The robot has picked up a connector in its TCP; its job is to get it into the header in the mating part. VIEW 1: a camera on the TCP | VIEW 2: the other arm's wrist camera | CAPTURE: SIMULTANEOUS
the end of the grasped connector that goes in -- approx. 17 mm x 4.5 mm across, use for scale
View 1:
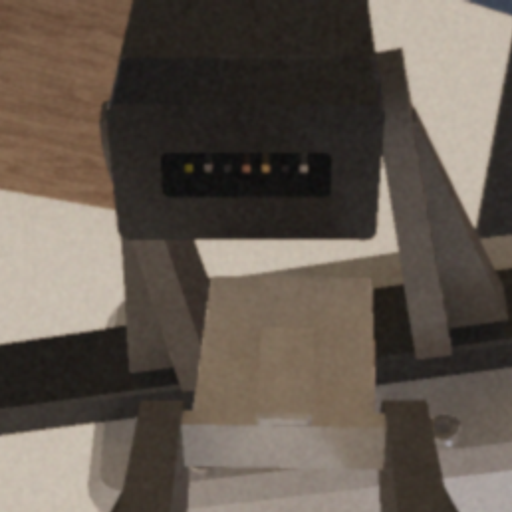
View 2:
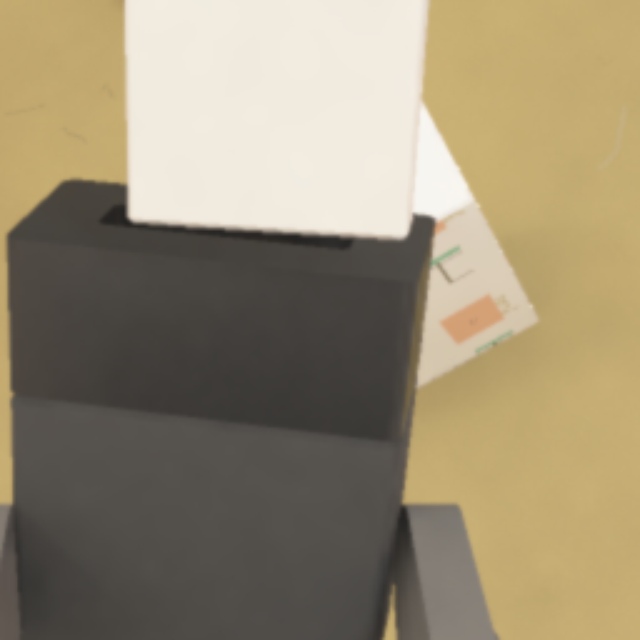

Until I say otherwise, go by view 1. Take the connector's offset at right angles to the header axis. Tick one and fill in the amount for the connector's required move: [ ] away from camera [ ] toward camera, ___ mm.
Toward camera, 12 mm

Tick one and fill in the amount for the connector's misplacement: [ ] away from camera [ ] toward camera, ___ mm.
Away from camera, 12 mm

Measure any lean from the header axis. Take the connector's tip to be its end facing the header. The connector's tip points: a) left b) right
b

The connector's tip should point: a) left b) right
a

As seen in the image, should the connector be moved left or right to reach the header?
Left

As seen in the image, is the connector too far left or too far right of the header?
Too far right
